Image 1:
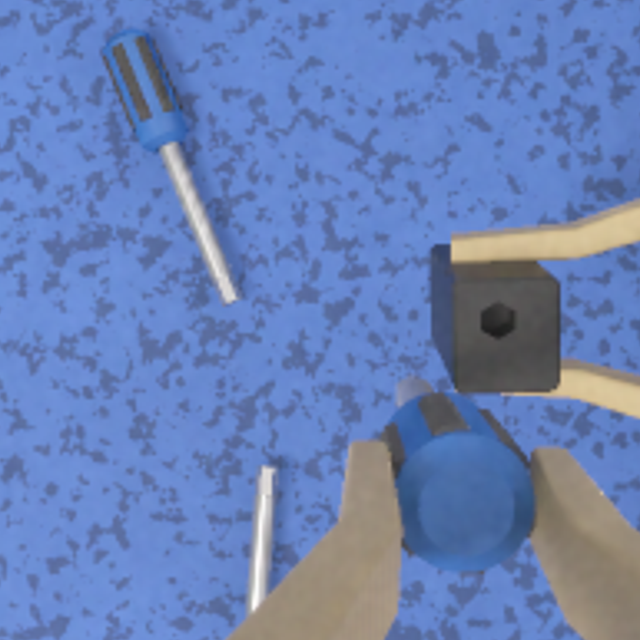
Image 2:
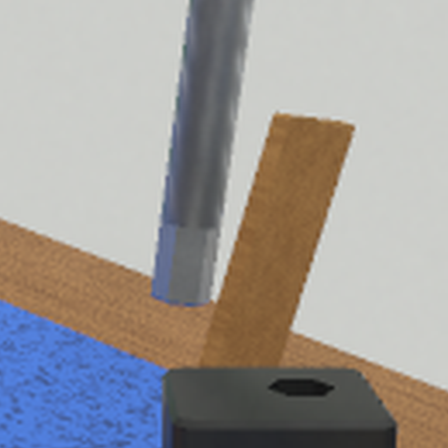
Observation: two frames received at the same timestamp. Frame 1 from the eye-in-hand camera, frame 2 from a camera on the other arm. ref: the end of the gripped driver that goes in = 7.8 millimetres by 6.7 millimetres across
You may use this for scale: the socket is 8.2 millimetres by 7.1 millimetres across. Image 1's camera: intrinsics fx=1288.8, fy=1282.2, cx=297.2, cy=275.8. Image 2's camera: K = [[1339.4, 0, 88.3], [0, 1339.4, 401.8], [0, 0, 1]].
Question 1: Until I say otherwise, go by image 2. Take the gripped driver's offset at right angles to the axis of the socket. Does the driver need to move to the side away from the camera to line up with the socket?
No
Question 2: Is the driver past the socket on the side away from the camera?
Yes
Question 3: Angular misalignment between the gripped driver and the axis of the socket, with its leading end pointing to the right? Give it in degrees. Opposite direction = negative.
-6
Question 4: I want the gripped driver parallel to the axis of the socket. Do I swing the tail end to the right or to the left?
Left
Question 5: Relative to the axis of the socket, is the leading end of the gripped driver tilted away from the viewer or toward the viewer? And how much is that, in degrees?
Toward, 1°
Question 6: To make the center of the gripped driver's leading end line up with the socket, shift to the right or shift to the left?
Right
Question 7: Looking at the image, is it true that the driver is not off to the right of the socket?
Yes
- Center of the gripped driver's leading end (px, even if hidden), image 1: (413, 392)
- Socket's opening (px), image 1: (497, 320)
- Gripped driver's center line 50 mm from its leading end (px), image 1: (432, 433)
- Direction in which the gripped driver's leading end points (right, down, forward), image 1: [0.03, -0.05, 1.00]
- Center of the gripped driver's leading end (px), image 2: (180, 300)
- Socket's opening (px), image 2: (301, 387)
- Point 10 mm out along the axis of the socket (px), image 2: (305, 304)
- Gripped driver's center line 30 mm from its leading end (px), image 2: (213, 62)
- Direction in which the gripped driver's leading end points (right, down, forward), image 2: [-0.12, 0.95, 0.28]
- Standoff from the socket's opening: 6.2 mm
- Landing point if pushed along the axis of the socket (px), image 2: (179, 347)
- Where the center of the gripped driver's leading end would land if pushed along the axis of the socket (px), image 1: (410, 384)
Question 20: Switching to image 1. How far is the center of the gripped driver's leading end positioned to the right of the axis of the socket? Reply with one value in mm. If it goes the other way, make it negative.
-17.9
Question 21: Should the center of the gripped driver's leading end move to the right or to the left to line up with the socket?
Right
